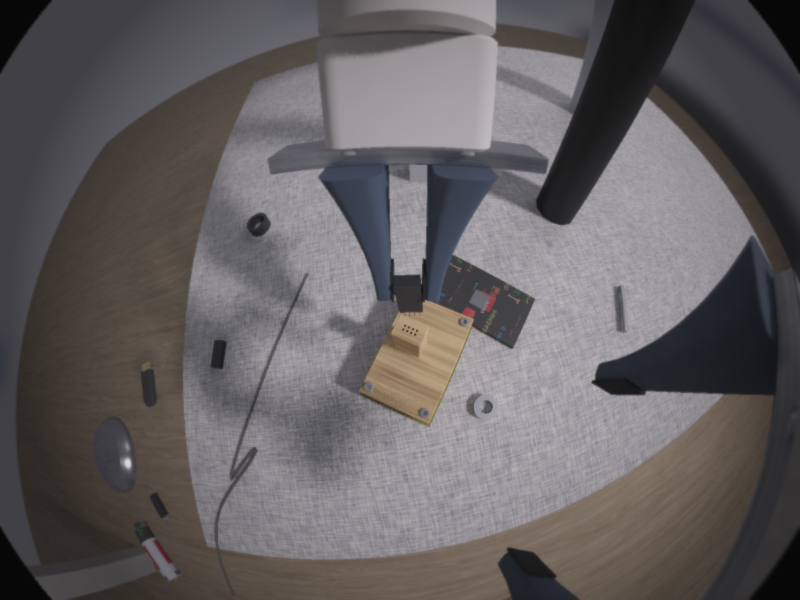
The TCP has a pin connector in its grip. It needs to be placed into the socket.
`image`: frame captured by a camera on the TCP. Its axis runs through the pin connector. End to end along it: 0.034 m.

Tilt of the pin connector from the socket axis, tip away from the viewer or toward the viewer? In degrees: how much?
toward, 3°
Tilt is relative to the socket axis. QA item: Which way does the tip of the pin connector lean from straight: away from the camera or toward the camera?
The tip leans 3° toward the camera.
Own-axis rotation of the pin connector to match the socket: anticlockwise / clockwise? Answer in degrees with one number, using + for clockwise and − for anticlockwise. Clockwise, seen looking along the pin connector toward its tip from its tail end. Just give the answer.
24
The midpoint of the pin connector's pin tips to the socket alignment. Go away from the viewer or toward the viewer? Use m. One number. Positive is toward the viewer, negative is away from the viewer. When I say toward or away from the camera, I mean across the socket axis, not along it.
0.0024
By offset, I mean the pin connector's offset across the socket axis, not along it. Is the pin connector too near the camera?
No
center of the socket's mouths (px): (409, 329)
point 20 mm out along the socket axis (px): (408, 318)
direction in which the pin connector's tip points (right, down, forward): [0.11, 0.43, 0.90]
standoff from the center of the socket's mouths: 0.0215 m
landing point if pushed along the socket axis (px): (413, 325)
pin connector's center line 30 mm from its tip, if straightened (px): (411, 288)
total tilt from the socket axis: 4°
